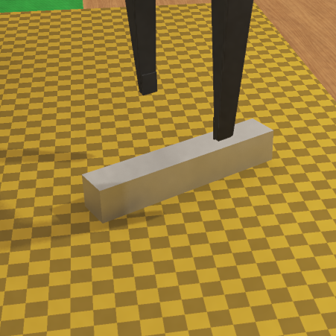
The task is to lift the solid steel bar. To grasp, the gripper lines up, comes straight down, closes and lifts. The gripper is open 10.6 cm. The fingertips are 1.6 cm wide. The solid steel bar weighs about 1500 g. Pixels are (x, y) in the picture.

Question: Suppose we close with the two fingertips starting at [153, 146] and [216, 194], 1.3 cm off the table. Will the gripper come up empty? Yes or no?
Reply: No
